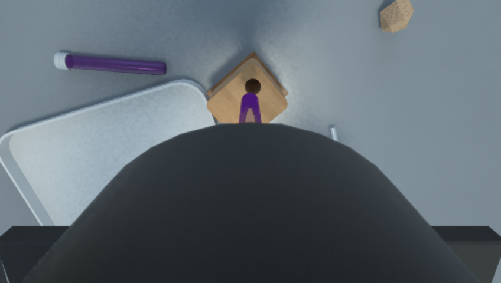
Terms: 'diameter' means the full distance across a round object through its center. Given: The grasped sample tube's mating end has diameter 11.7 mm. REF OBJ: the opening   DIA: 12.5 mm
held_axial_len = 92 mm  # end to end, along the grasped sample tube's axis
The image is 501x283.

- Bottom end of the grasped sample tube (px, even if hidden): x=249, y=101
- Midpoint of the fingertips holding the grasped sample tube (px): x=250, y=137
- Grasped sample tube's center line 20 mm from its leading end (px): x=250, y=108
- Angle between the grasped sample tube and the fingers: 0°
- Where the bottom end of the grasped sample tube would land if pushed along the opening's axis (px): x=249, y=90
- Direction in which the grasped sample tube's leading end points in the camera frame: [0.00, -0.35, 0.94]
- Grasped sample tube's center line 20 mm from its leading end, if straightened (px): x=249, y=108
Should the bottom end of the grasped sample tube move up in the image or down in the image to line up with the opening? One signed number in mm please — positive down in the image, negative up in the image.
-2.6
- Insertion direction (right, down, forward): [0.00, -0.35, 0.94]
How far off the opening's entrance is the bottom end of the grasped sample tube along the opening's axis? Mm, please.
Can't tell exactly from nearly end-on: roughly 24 to 49 mm. A side view would settle it.
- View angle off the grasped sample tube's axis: 13°
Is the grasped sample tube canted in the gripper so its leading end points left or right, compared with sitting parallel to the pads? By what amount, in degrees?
0°
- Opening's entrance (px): x=252, y=86
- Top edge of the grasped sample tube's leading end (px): x=249, y=93
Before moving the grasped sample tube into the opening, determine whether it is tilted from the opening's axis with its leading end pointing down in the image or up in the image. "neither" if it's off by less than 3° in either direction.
neither
